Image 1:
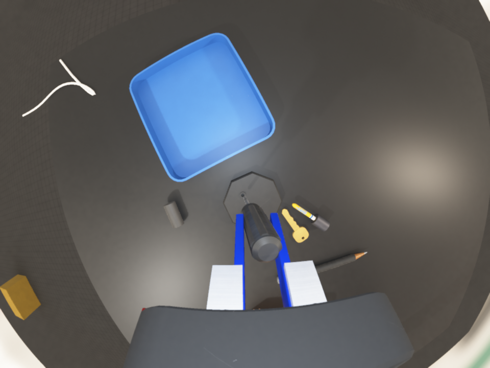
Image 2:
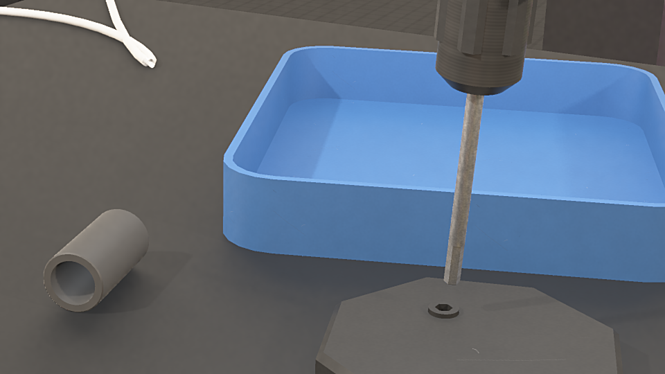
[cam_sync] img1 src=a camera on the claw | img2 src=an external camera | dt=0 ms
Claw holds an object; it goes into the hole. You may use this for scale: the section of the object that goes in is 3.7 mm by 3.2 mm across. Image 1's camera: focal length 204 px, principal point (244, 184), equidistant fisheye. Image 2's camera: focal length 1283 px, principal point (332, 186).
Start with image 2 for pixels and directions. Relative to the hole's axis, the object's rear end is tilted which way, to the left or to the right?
Right
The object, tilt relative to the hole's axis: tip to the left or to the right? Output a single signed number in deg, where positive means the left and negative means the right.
+3
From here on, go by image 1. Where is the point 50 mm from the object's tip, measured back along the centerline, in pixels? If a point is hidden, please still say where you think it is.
(251, 212)
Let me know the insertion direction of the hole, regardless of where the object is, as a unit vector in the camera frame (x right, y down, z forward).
[-0.04, -0.15, 0.99]
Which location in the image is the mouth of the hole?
(242, 195)
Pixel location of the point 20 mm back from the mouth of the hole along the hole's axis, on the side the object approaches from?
(243, 199)
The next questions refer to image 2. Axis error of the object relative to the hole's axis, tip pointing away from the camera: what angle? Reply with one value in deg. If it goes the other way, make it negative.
+5
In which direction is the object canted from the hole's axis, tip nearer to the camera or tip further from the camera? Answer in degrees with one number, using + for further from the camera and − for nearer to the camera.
+5
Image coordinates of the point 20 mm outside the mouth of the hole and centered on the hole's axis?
(449, 227)
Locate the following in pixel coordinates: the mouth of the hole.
(443, 307)
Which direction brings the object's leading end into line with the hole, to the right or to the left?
Left
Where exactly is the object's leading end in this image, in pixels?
(451, 281)
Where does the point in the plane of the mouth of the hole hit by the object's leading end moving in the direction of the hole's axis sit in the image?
(449, 310)
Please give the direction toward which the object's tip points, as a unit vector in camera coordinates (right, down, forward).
[-0.07, 0.90, 0.43]
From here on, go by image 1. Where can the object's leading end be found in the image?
(244, 197)
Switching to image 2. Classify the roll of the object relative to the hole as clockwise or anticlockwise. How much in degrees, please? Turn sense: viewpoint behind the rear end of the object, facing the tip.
Unclear from this view: probably between 19 degrees clockwise and 10 degrees anticlockwise. A closer look or another angle would help.
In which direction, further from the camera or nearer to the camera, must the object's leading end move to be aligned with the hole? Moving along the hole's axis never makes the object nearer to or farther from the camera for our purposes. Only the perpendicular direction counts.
Further
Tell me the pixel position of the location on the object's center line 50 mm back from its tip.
(478, 75)
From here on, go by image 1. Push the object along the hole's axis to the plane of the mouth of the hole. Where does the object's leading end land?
(244, 195)
